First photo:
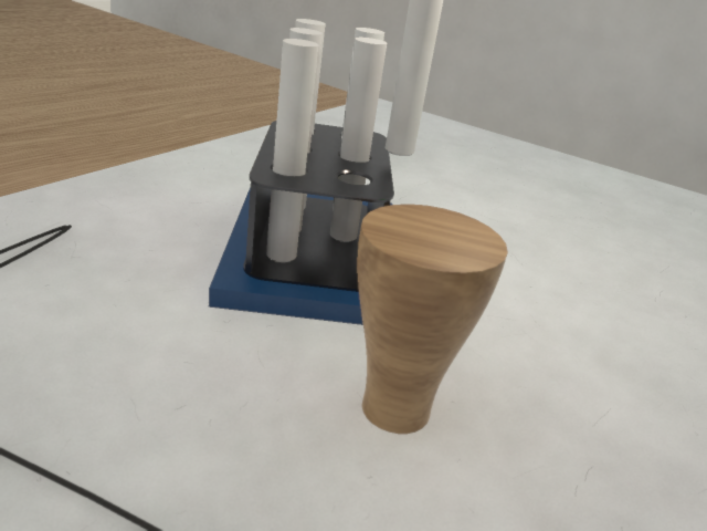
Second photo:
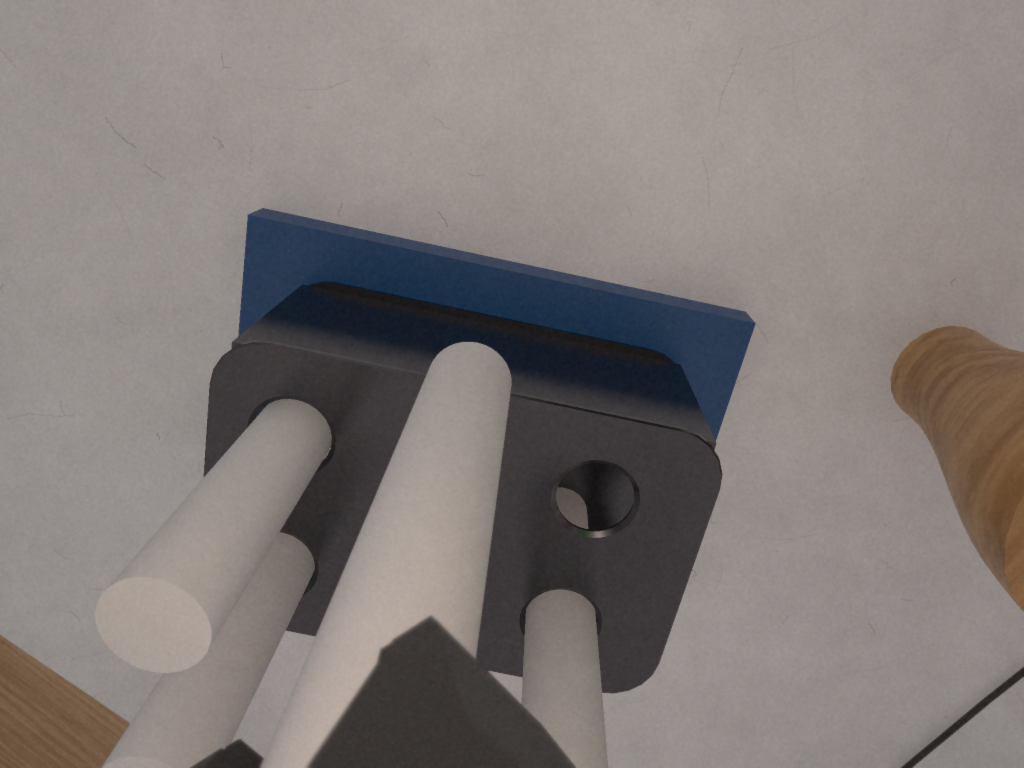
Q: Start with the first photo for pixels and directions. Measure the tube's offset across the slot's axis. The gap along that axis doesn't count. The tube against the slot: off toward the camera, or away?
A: away
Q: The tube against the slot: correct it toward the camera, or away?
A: toward the camera
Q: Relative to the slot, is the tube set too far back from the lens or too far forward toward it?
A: Too far back from the lens, 32.8 mm.
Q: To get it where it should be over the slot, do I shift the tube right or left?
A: left
